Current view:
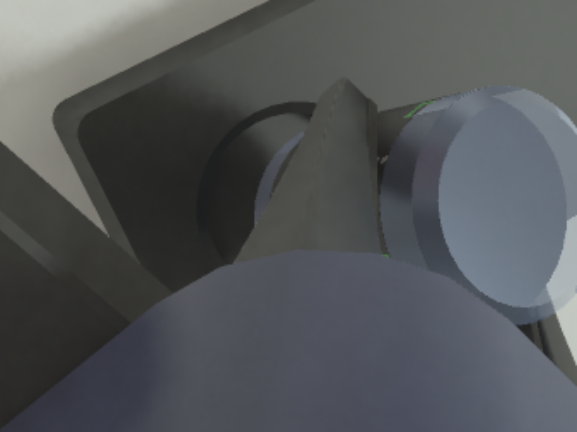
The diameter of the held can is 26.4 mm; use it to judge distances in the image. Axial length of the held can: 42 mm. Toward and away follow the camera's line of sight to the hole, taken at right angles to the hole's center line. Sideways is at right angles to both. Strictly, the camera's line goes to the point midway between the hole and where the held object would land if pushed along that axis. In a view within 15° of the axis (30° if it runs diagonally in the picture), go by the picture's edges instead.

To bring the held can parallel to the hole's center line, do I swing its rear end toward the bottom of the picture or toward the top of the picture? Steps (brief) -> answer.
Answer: Leading end at [334, 220]
30 mm back along its center line: [459, 208]
If it were straight, that would be at [424, 259]
The difference has a component of 61.1 px toward the top of the picture
At about 8.62 px/mm, that's 61.1 / 8.62 = 7.1 mm
Its rear end leans asin(7.1 / 30) = 14° that way, so its leading end points toward the bottom of the picture
Answer: down

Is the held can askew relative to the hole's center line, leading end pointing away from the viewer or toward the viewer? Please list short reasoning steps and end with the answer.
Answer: Leading end at [334, 220]
30 mm back along its center line: [459, 208]
If it were straight, that would be at [424, 259]
The difference has a component of 15.7 px away from the viewer
At about 7.68 px/mm, that's 15.7 / 7.68 = 2.0 mm
Its rear end leans asin(2.0 / 30) = 4° that way, so its leading end points toward the viewer
Answer: toward

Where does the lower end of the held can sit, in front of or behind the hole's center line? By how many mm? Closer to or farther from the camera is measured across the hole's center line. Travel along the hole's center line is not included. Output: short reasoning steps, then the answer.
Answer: Leading end at [334, 220], hole at [297, 204]
Gap along the axis ≈ 16.3 mm
Pushed straight in, it lands at [296, 203]
Its miss has a component of 1.5 px toward the viewer
Scale that way ≈ 6.21 px/mm
Offset = 1.5 / 6.21 = 0.2 mm
Answer: 0.2 mm in front

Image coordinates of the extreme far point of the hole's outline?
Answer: [373, 238]

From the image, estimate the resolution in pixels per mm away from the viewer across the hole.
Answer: 6.2

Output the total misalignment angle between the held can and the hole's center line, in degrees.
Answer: 14
